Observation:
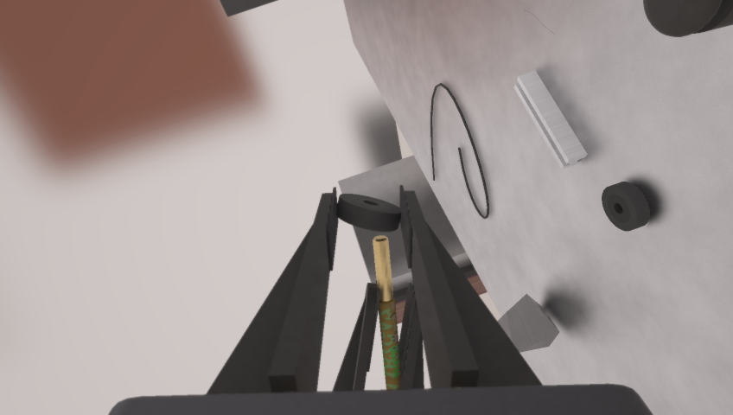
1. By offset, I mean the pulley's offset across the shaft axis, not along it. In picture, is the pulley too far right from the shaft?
No
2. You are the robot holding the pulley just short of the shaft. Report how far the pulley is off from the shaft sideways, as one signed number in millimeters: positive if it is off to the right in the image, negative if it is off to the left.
-6.0 mm
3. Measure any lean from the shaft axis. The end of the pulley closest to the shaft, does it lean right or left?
It leans left.
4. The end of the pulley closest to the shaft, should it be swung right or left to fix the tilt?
It should be swung right.
